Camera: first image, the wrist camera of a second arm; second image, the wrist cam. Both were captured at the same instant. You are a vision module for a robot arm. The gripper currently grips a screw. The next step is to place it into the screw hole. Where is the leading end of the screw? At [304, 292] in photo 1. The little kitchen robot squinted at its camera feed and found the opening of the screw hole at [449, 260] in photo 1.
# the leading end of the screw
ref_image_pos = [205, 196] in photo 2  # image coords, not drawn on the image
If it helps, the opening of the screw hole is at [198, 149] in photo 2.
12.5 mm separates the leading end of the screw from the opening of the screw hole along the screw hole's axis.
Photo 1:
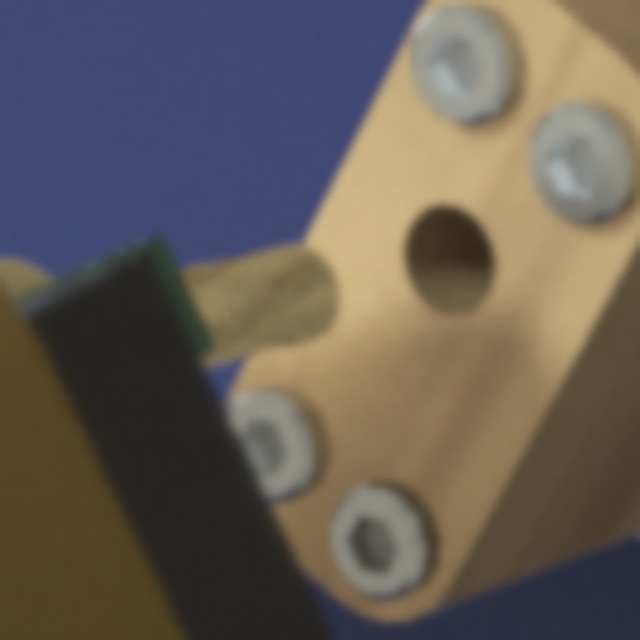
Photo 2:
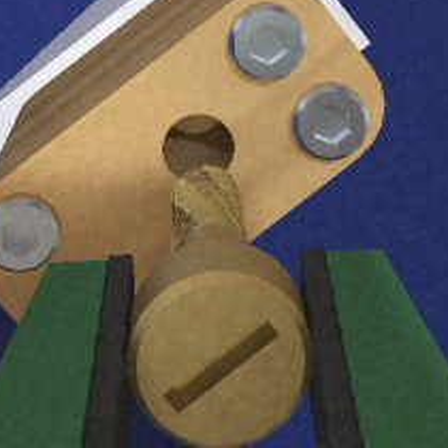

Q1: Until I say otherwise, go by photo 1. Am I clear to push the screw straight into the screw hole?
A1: Yes. It's lined up and straight, so slide it straight in.
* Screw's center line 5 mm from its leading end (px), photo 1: [240, 307]
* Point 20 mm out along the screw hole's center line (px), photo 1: [208, 321]
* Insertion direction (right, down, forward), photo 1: [0.50, -0.24, 0.83]
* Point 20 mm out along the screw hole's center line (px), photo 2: [207, 238]
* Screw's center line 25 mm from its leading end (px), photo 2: [220, 355]
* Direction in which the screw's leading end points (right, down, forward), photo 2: [-0.07, -0.10, 0.99]
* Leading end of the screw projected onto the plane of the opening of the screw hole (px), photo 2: [200, 146]
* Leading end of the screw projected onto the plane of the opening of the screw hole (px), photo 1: [450, 255]
